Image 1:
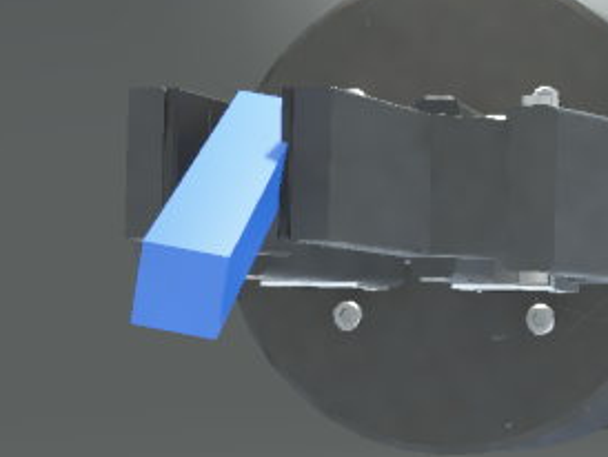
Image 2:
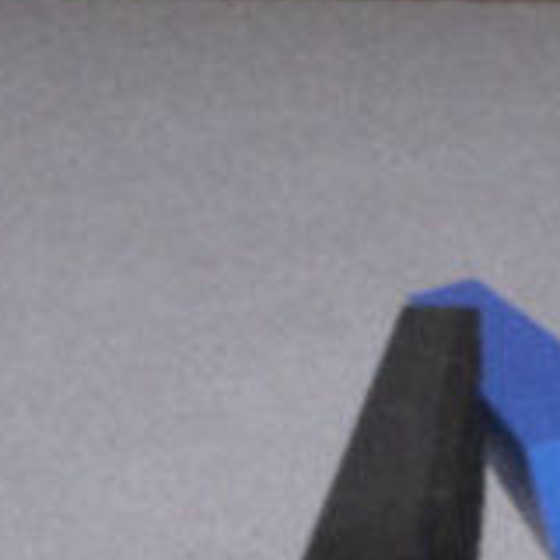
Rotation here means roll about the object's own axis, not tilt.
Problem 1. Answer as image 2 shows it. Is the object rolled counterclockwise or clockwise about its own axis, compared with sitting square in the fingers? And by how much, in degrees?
14° counterclockwise

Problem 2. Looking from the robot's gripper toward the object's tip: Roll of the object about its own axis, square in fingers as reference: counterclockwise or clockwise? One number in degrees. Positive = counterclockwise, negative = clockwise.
14

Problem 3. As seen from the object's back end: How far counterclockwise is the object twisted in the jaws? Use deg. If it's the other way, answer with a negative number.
14
